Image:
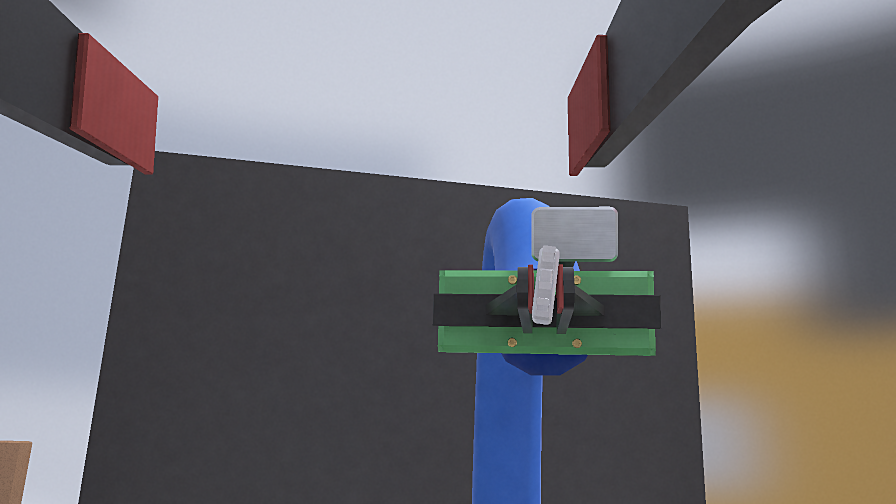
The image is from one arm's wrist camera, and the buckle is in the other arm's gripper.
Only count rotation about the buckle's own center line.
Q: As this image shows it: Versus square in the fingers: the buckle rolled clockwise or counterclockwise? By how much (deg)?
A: Clockwise, 7 deg
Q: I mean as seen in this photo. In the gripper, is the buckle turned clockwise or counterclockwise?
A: Clockwise
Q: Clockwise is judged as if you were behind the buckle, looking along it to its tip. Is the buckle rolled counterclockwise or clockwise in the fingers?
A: Counterclockwise
